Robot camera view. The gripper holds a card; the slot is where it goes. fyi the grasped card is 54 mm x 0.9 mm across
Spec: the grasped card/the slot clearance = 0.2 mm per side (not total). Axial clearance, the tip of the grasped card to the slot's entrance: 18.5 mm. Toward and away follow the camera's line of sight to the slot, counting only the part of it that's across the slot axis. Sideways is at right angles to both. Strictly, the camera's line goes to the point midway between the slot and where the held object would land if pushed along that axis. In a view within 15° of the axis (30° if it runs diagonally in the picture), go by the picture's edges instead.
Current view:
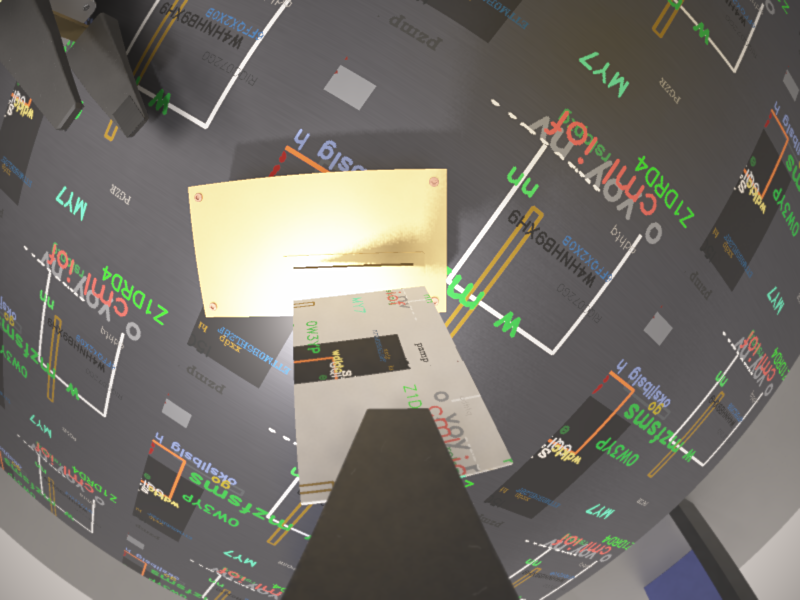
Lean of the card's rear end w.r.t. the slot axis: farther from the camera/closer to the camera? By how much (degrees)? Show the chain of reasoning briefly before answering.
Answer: Tip at [359, 293]
50 mm back along its center line: [383, 383]
If it were straight, that would be at [344, 348]
The difference has a component of 26.4 px farther from the camera
At about 3.0 px/mm, that's 26.4 / 3.0 = 8.8 mm
Its rear end leans asin(8.8 / 50) = 10° that way, so its tip points closer to the camera
Answer: farther, 10°

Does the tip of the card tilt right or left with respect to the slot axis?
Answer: left

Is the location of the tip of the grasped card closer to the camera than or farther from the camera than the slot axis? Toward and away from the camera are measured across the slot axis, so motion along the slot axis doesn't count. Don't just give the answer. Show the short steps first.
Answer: Tip at [359, 293], slot at [352, 266]
Gap along the axis ≈ 18.5 mm
Pushed straight in, it lands at [363, 280]
Its miss has a component of 9.8 px farther from the camera
Scale that way ≈ 2.16 px/mm
Offset = 9.8 / 2.16 = 4.5 mm
Answer: farther

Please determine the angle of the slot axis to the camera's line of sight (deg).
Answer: 15°

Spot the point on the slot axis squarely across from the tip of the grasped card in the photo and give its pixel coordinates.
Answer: [347, 277]
